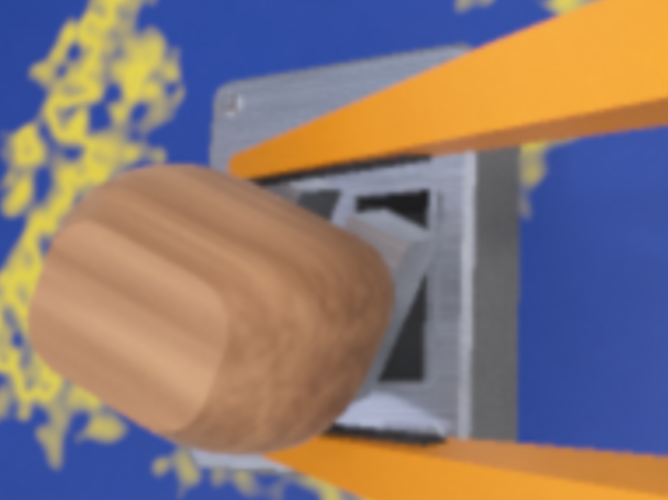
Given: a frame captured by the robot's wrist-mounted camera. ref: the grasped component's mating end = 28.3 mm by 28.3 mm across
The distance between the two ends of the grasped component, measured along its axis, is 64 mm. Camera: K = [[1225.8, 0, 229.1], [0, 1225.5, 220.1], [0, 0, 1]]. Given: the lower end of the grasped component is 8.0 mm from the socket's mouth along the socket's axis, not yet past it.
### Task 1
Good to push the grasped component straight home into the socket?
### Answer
No. Tilt the grasped component's back end 13.3° toward the top of the picture and 12.4° away from the viewer, pivoting on its leading end. Roll it 28.8° anticlockwise, as seen from its back end. Move the grasped component 2.7 mm away from the viewer. Then push it straight in.
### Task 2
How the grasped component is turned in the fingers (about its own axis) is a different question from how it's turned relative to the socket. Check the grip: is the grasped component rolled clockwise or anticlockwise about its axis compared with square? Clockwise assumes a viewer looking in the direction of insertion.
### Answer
clockwise
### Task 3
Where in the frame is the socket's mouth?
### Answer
(339, 288)
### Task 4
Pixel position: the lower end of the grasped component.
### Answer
(332, 277)
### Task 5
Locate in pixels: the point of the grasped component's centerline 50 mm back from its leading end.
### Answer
(182, 312)
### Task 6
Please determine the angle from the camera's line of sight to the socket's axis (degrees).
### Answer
30.9°
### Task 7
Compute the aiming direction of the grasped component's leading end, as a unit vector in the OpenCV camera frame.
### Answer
[0.46, -0.05, 0.89]
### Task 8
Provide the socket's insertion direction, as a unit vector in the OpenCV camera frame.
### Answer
[0.55, 0.24, 0.80]
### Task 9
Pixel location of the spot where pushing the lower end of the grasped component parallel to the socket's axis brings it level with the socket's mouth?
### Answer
(355, 287)
